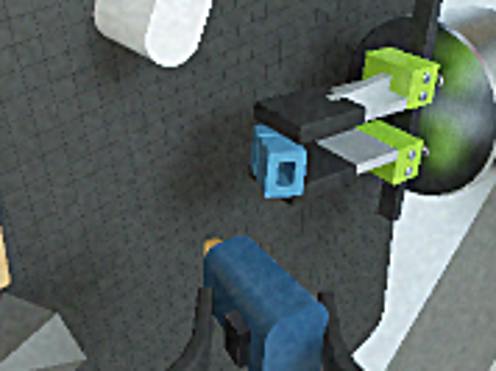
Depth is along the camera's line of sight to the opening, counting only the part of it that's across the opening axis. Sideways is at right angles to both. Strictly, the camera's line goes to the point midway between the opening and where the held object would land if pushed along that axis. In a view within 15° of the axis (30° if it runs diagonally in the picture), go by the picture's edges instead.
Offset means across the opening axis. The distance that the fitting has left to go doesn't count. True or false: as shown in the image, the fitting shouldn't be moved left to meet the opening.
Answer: True
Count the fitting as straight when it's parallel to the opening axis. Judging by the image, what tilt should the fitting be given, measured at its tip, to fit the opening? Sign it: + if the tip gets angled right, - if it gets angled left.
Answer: 15.8°
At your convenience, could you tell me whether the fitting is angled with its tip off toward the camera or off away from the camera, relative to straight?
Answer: Toward
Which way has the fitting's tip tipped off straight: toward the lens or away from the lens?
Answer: Toward the lens, by 6.6°.
